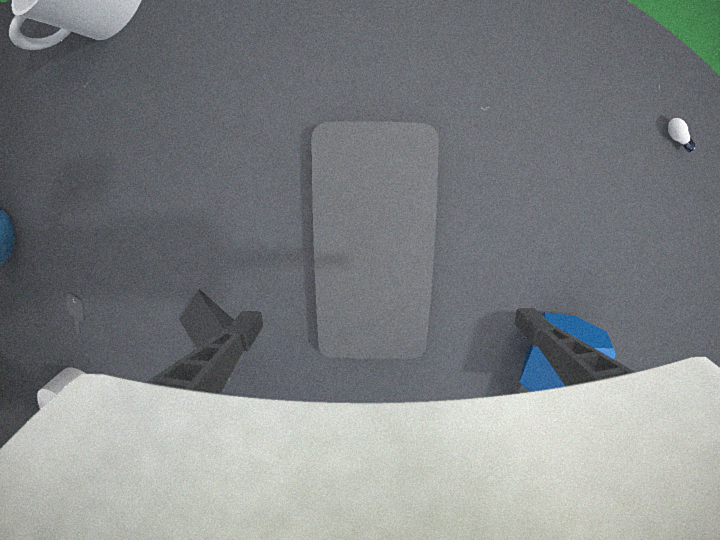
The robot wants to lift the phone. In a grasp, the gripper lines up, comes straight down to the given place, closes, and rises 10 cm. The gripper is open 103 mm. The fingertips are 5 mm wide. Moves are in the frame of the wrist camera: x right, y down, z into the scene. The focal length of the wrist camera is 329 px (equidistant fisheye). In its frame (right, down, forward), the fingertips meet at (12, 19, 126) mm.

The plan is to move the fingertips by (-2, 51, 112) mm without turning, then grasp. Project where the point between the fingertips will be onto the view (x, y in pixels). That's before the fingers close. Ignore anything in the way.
(373, 365)

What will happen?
The fingers miss it, and close on air.

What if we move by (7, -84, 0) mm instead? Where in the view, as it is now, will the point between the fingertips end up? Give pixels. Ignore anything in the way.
(406, 114)

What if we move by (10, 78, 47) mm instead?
(399, 438)
